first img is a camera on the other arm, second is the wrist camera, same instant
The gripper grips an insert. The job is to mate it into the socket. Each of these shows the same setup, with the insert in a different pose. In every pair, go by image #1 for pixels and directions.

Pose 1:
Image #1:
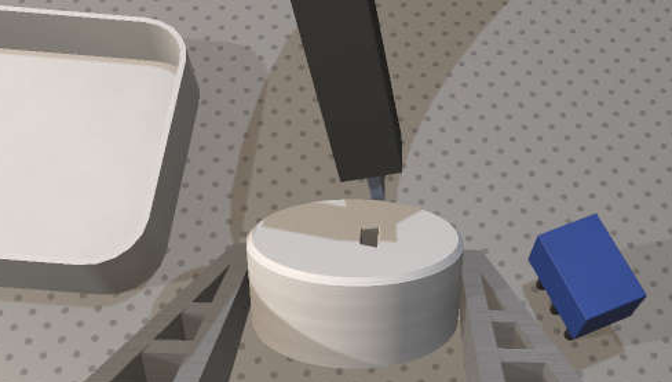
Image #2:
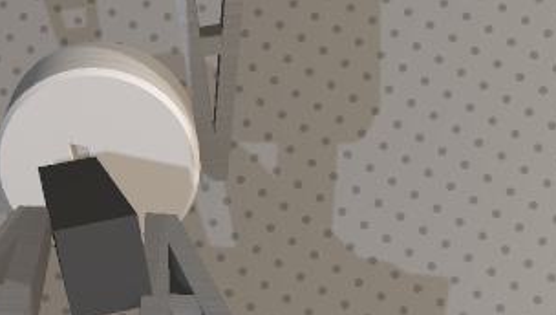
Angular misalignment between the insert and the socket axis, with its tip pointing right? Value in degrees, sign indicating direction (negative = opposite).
+12
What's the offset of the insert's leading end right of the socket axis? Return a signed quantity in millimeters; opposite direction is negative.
+1.5
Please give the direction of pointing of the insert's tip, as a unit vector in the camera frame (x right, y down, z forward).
[0.17, 0.71, 0.69]
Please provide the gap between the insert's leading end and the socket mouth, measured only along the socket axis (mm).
8.7 mm

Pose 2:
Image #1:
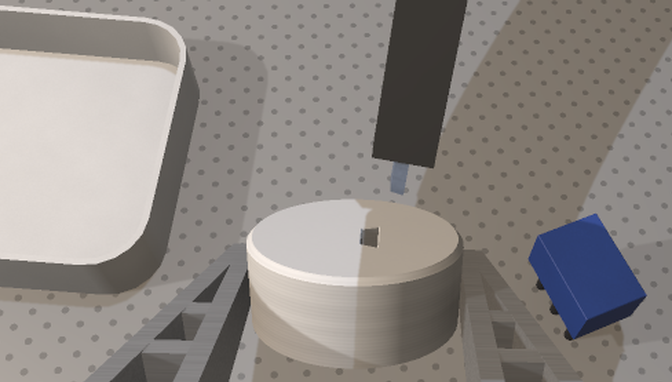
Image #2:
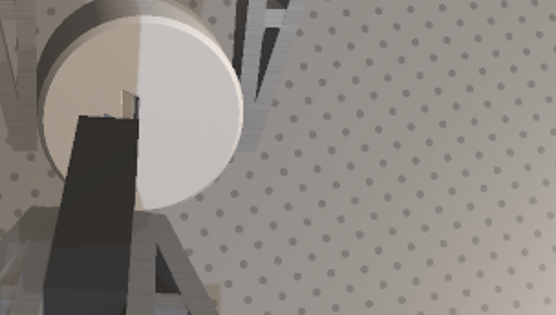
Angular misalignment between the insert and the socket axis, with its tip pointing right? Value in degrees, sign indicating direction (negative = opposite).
-8
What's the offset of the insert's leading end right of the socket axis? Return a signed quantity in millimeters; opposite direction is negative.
+4.4
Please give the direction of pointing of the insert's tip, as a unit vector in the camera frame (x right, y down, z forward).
[-0.18, 0.86, 0.48]
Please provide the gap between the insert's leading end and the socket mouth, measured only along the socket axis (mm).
9.1 mm

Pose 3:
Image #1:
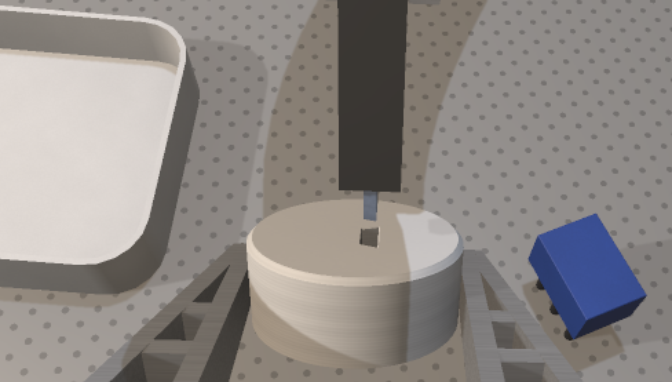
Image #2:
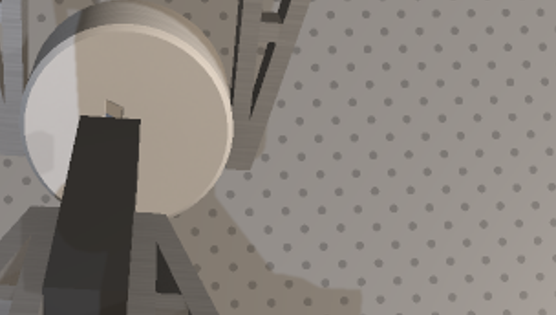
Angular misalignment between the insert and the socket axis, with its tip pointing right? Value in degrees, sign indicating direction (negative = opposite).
0
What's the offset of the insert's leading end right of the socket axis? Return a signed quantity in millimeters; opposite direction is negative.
+0.1
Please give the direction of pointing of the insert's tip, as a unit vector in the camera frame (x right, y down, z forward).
[-0.04, 0.87, 0.49]
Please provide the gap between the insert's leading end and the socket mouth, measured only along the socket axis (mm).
4.3 mm

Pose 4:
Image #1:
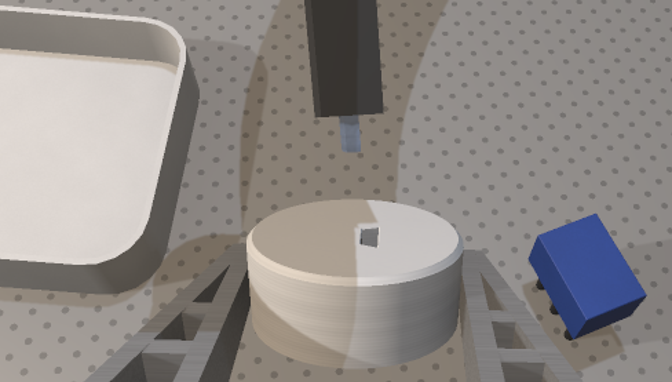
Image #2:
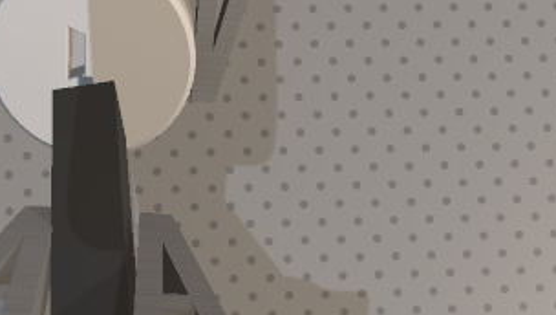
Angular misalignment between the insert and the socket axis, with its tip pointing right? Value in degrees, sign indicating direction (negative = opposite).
+5
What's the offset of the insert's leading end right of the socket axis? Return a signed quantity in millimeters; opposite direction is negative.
-3.3
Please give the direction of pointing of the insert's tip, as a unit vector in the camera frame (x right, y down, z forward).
[0.06, 0.96, 0.29]
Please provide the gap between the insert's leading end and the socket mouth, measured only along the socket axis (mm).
14.3 mm
